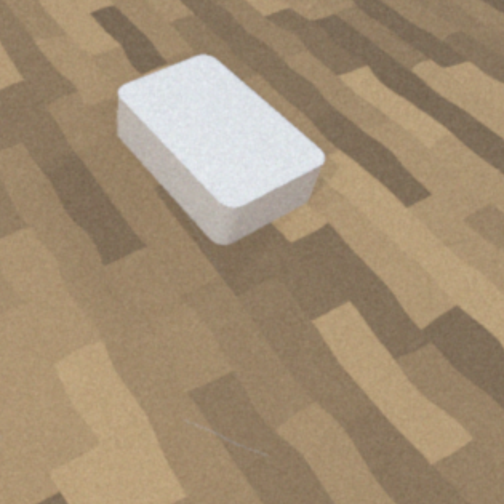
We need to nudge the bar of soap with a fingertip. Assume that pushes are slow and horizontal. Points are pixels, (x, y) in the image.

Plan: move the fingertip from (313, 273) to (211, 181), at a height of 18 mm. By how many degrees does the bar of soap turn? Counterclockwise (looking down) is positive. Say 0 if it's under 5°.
-15
